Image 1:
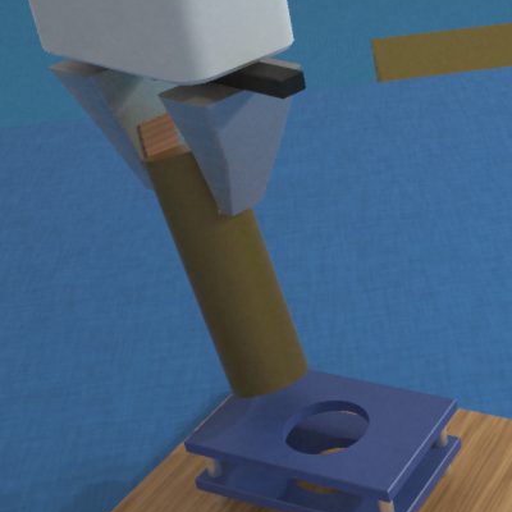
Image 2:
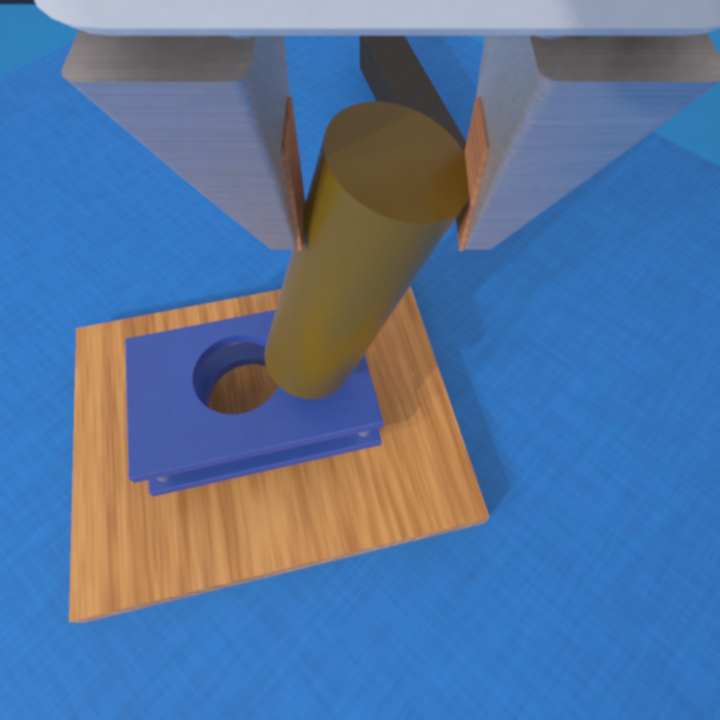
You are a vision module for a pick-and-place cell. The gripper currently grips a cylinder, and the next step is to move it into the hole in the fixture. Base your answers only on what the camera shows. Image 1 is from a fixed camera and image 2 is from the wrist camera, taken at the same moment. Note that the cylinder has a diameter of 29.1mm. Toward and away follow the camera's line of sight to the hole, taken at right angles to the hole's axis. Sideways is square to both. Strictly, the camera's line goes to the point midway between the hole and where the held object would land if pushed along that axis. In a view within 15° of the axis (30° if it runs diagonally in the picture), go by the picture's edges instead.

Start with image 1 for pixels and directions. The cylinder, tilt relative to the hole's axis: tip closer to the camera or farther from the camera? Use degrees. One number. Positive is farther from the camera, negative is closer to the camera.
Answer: -15
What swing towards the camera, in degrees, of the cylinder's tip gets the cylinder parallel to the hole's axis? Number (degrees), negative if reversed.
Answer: -15
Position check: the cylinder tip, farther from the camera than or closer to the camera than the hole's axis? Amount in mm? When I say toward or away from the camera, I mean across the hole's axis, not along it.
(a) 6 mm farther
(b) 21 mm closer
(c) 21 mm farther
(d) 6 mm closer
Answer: c
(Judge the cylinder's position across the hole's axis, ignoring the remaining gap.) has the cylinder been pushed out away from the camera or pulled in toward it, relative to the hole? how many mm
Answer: pushed out away from the camera, 21 mm
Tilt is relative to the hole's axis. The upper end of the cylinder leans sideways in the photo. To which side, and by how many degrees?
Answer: Left, 7°
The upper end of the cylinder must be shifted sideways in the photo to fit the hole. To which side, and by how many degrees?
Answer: Right, 7°
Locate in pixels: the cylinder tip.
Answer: (270, 378)
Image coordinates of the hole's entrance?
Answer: (326, 426)
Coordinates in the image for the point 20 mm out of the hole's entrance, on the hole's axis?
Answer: (317, 381)
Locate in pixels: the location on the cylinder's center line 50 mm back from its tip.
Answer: (223, 252)
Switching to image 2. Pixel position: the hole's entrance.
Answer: (237, 373)
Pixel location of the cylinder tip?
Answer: (309, 357)
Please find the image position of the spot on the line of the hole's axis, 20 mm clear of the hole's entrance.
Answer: (223, 344)
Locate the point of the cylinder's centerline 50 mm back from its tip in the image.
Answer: (347, 274)
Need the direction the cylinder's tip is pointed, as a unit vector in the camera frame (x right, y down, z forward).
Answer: [-0.28, 0.41, 0.87]
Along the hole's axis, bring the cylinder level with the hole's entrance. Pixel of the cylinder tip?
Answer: (311, 373)
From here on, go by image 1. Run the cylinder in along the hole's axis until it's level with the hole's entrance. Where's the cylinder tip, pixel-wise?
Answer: (276, 403)
